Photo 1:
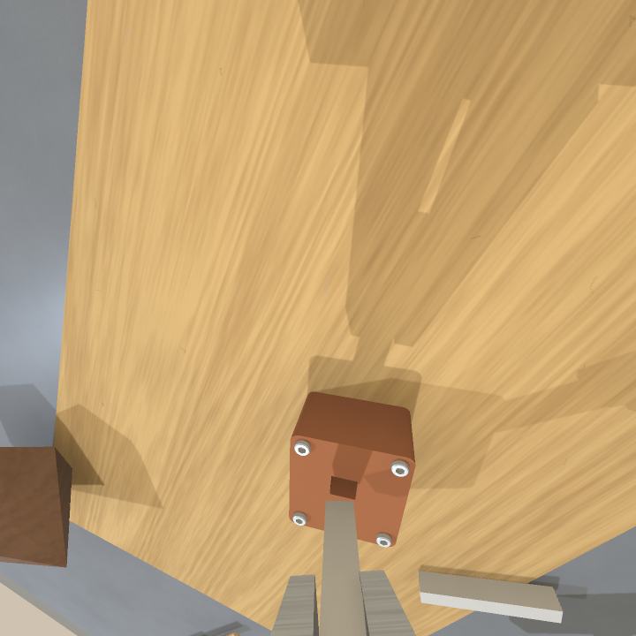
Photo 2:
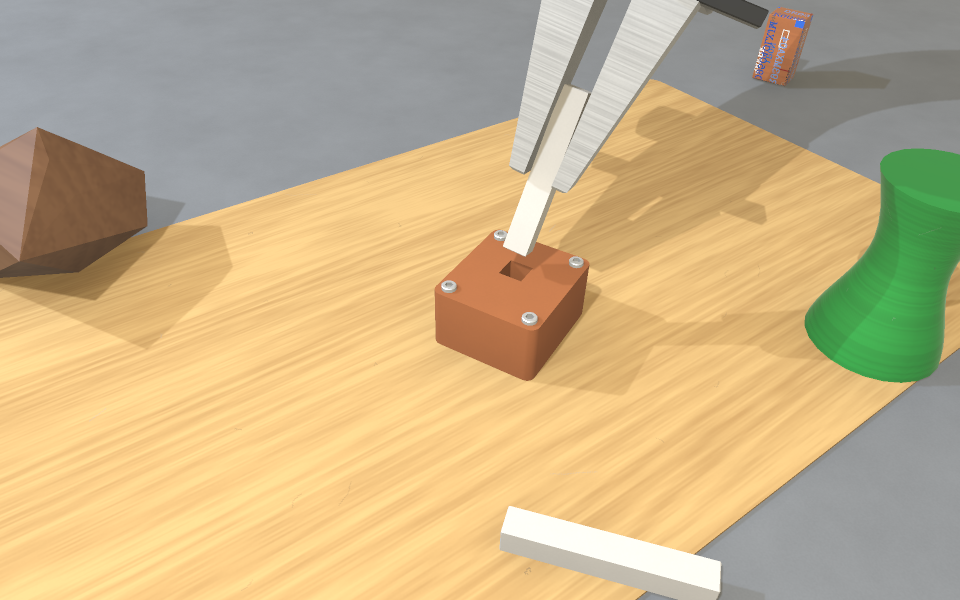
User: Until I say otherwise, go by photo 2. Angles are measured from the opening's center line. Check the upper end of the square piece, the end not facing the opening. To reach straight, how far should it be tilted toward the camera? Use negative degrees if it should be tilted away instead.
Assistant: 18°
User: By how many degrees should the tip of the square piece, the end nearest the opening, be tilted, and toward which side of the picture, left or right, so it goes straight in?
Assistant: 16° to the right
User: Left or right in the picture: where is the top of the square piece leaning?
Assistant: Right
